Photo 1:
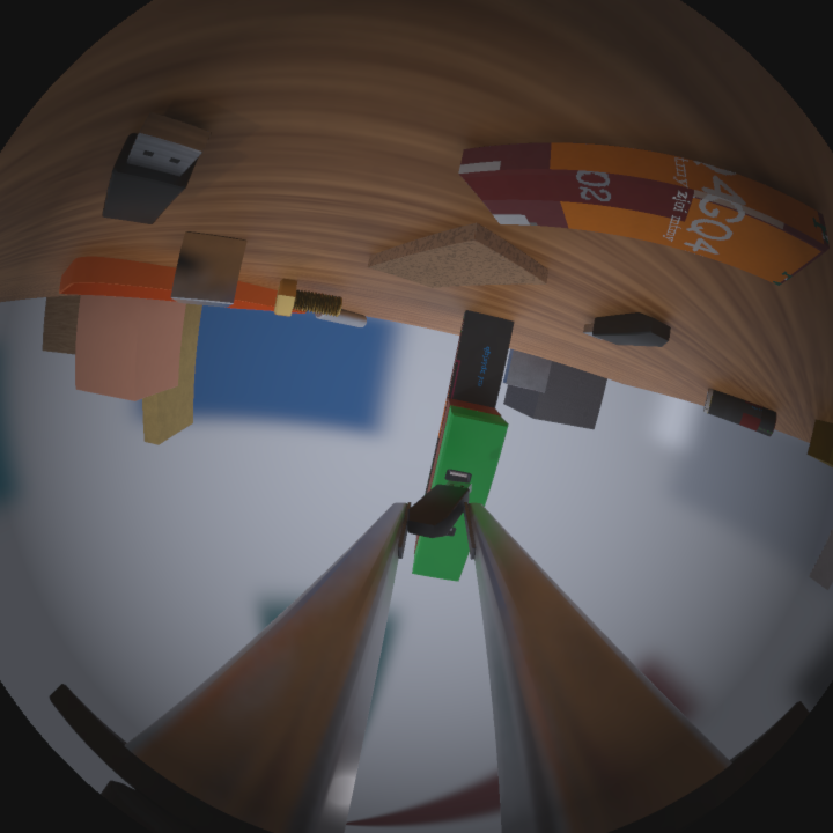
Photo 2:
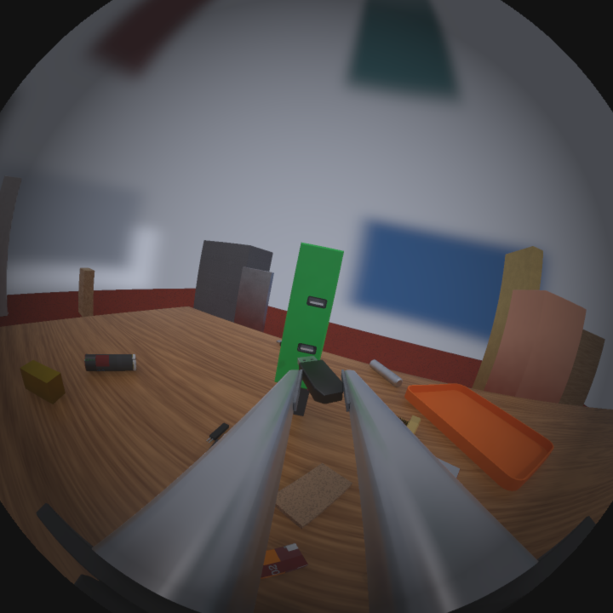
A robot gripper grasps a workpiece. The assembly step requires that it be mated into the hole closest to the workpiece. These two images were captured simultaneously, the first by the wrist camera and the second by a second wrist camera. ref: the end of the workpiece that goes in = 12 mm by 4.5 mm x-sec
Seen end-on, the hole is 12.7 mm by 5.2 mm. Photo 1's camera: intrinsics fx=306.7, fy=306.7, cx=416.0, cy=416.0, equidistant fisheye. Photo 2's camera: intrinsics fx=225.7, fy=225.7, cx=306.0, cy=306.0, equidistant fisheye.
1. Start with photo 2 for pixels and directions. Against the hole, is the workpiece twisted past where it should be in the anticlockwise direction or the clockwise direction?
anticlockwise

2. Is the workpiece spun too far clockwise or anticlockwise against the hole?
anticlockwise

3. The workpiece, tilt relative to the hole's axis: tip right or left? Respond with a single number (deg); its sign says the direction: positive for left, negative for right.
20
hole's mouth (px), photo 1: x=458, y=476
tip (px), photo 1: x=460, y=486
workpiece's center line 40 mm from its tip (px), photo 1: x=430, y=518
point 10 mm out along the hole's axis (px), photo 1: x=459, y=483
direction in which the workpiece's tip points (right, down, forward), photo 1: [0.41, -0.12, 0.90]
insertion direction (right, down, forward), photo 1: [0.08, -0.20, 0.98]
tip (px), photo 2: x=305, y=359
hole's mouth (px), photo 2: x=306, y=348
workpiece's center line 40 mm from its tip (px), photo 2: x=326, y=388
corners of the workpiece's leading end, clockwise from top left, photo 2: x=297, y=357, x=314, y=355, x=313, y=361, x=297, y=363
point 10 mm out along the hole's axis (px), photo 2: x=306, y=353
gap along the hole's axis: 17 mm
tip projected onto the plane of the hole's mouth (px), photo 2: x=307, y=351
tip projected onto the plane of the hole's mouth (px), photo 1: x=458, y=473
